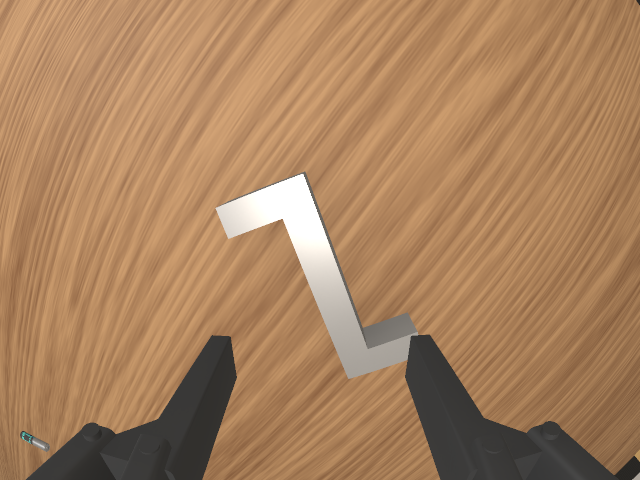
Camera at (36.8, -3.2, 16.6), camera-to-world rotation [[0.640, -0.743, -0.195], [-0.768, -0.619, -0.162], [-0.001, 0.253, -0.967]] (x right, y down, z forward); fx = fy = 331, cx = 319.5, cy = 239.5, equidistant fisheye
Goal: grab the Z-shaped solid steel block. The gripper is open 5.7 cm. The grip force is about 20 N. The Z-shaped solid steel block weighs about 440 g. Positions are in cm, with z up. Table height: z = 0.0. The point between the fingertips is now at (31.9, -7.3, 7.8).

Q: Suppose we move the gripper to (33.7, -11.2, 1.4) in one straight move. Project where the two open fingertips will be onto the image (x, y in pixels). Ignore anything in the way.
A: (346, 305) and (451, 302)

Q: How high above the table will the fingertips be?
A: 1.4 cm

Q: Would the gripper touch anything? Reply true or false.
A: true

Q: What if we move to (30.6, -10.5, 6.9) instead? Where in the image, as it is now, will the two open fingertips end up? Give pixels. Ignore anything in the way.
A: (289, 409) and (431, 403)

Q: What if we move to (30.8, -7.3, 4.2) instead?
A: (238, 327) and (369, 328)

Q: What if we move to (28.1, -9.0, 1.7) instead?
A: (248, 355) and (352, 356)

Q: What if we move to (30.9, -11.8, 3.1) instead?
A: (321, 365) and (431, 360)
